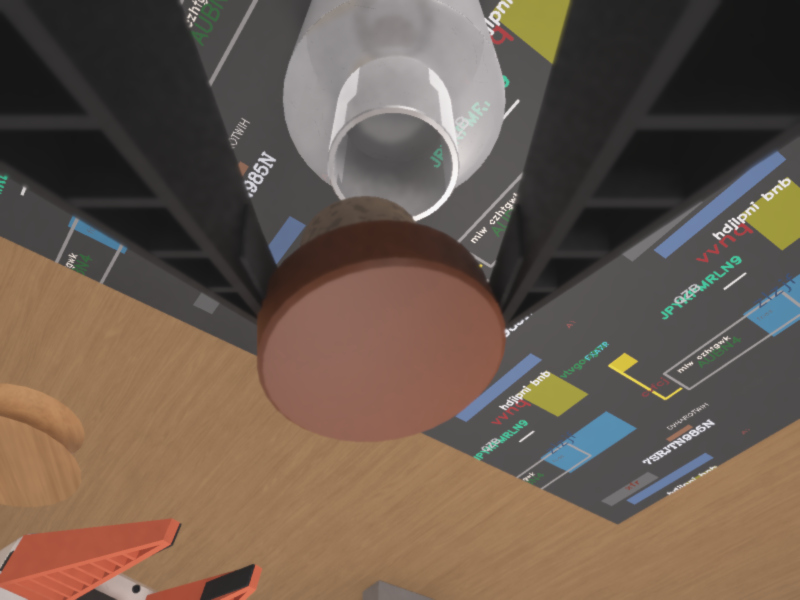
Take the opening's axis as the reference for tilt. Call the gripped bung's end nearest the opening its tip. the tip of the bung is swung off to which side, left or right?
left
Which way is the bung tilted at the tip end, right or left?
Left
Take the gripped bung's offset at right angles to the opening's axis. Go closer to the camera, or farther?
Farther.
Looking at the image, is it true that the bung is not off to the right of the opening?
Yes
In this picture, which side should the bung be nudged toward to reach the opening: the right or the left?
It should be nudged toward the right.
